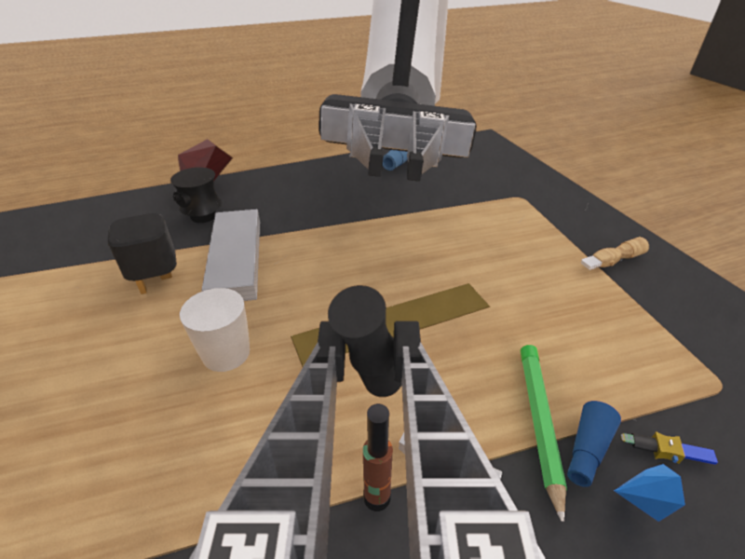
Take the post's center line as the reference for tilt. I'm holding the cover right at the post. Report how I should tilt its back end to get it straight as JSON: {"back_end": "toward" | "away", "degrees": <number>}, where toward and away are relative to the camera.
{"back_end": "away", "degrees": 17}

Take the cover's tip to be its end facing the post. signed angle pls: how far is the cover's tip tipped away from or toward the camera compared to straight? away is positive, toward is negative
+17°

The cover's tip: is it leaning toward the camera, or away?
away

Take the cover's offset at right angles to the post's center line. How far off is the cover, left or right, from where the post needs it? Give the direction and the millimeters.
1.7 mm right

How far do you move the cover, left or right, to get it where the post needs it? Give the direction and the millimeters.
1.7 mm left

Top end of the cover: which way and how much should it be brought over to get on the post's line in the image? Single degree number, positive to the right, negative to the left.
9°

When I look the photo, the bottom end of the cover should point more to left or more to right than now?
left

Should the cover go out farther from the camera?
No

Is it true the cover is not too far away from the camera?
No
